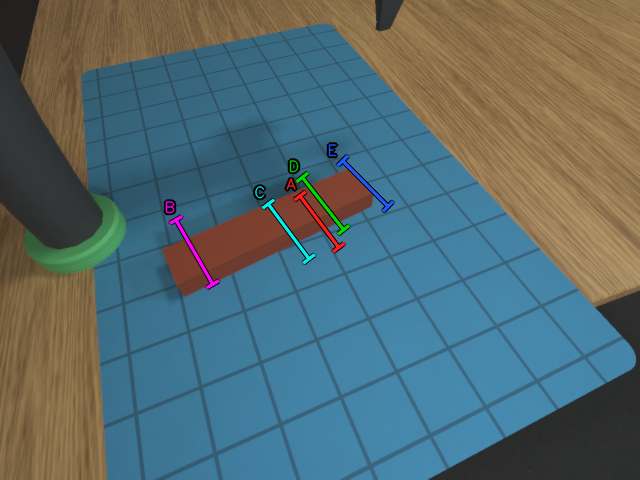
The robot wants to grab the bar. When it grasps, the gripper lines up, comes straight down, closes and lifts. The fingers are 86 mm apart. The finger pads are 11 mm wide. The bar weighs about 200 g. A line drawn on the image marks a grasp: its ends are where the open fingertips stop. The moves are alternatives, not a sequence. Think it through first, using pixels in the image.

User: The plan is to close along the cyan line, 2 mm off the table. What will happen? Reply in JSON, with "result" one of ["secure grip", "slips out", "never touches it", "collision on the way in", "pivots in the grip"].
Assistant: Open fingertips: [268, 204] and [309, 258]
Way in: clear.
The fingers overlap it by 21 mm from their tips.
Width at the pads: 44 mm
Once gripped, the pads press on it head-on.
Weight: about 200 g
Center of mass: [275, 226], 11 mm horizontally from the middle of where it's gripped
The pads can hold that.
Answer: {"result": "secure grip"}

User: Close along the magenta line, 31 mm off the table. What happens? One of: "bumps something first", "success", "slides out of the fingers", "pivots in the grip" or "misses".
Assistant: Open fingertips: [175, 219] and [212, 284]
Way in: clear.
Between the pads: nothing. They close 7 mm short of it.
Answer: misses
